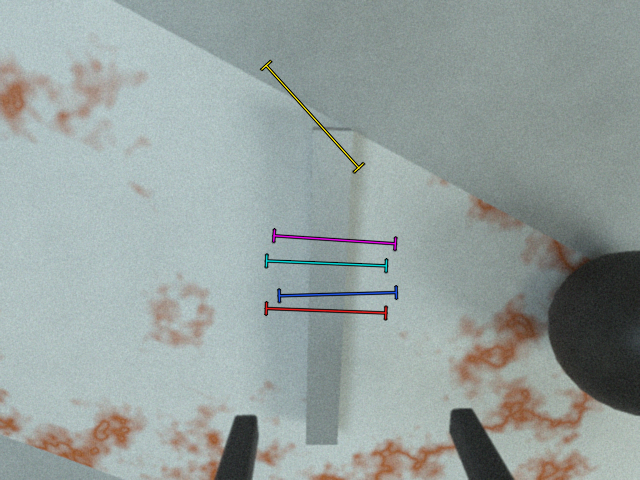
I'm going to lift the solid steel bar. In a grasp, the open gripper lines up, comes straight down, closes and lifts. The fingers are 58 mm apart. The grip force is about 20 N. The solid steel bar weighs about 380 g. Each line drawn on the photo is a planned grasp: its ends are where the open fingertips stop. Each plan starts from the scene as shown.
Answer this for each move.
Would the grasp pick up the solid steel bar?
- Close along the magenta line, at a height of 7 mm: Yes.
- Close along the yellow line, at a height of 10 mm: No.
